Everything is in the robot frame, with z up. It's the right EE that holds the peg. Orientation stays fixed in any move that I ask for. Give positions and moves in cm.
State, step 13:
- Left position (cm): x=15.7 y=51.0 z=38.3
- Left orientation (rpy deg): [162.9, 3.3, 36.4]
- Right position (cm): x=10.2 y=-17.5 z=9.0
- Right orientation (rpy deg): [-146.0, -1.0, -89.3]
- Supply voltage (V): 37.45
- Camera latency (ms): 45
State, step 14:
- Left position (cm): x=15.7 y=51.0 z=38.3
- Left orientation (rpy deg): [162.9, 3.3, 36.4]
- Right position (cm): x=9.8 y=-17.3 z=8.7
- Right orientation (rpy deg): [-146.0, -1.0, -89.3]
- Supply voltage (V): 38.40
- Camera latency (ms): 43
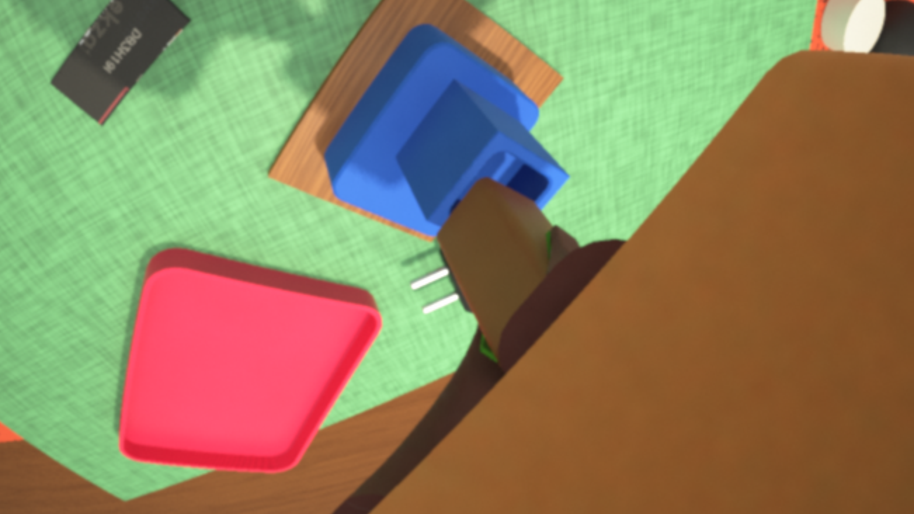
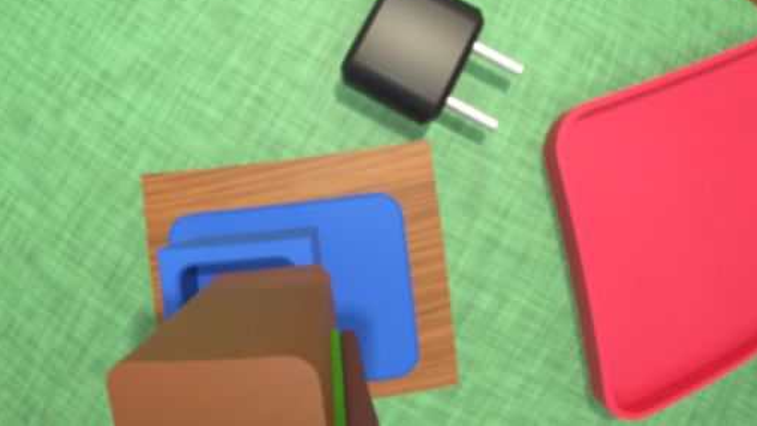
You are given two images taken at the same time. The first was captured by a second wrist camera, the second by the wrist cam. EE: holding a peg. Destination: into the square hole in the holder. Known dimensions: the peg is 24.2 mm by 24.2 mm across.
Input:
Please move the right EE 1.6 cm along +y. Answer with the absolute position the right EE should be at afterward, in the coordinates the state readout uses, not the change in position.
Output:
x=9.8 y=-15.7 z=8.7
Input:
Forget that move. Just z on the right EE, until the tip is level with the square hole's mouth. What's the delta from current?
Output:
x=0.0 y=0.0 z=-0.3
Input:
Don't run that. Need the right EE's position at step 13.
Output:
x=10.2 y=-17.5 z=9.0
